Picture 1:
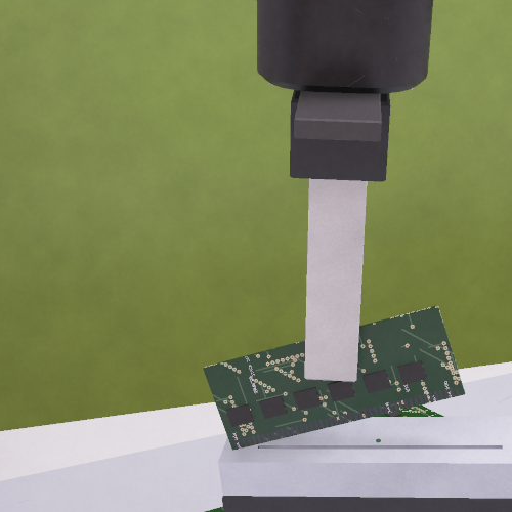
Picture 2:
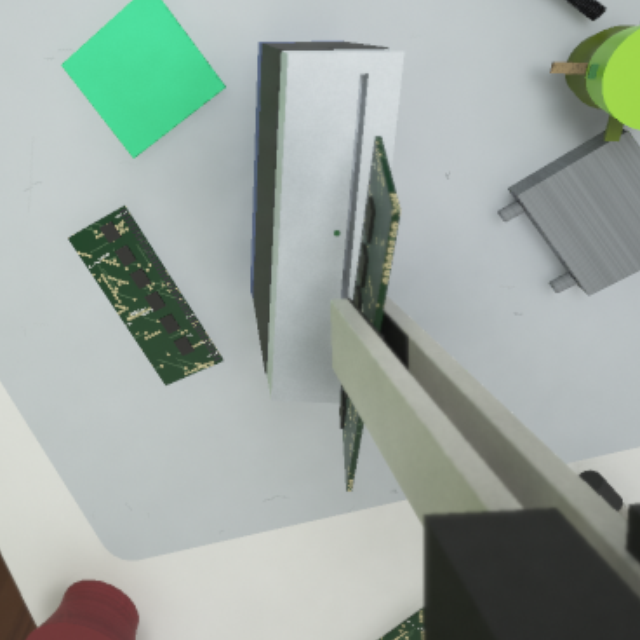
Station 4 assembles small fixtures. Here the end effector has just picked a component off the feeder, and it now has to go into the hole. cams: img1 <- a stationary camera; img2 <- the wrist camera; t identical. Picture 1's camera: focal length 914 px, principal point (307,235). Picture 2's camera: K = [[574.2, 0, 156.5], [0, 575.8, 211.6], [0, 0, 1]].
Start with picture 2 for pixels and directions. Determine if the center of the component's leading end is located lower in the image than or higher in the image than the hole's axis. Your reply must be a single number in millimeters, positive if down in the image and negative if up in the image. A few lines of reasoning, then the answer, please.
Leading end at (357,283), hole at (350,232)
Gap along the axis ≈ 11.5 mm
Pushed straight in, it lands at (348,267)
Its miss has a component of 34.7 px down in the image
Scale that way ≈ 3.02 px/mm
Offset = 34.7 / 3.02 = 11.5 mm
Answer: 11.5
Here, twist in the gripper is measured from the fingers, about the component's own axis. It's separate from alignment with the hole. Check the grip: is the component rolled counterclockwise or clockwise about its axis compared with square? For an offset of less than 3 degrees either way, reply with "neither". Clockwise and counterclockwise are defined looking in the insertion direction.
neither
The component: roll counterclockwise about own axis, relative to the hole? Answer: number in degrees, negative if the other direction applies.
1
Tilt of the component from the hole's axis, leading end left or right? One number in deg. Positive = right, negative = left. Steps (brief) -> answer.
Leading end at (357,283)
10 mm back along its center line: (360,305)
If it were straight, that would be at (366,298)
The difference has a component of 4.8 px left
At about 3.68 px/mm, that's 4.8 / 3.68 = 1.3 mm
Its tail end leans asin(1.3 / 10) = 7° that way, so its leading end points right
Answer: 7
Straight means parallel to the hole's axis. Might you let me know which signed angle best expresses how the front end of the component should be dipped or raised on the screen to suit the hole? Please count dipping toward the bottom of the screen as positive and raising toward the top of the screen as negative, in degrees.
+14°
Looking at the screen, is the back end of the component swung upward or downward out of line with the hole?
downward
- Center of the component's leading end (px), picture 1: (345,422)
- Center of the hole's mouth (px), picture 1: (377,447)
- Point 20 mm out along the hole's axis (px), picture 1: (374,402)
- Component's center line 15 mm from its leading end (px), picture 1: (334,387)
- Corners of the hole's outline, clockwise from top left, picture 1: (262,445), (497,445), (498,448), (261,448)
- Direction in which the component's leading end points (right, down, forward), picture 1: [0.31, 0.93, 0.18]
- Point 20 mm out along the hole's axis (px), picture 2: (367,258)
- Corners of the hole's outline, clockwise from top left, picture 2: (359,79), (368,79), (342,363), (334,363)
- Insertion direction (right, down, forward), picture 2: [0.08, -0.31, 0.95]
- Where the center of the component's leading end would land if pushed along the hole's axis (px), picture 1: (348,447)
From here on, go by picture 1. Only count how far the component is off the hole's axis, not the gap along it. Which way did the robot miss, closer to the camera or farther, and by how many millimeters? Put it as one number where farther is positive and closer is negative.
+1.0 mm
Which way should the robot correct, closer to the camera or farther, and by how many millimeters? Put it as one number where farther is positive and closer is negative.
-1.0 mm
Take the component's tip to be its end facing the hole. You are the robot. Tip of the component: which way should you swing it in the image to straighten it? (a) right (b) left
b
